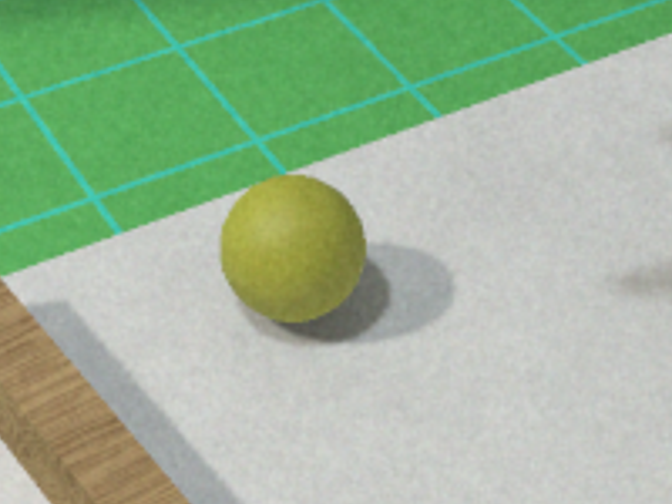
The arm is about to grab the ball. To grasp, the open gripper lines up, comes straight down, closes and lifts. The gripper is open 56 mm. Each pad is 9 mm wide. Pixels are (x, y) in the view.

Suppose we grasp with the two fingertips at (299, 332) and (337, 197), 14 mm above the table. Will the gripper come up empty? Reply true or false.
false
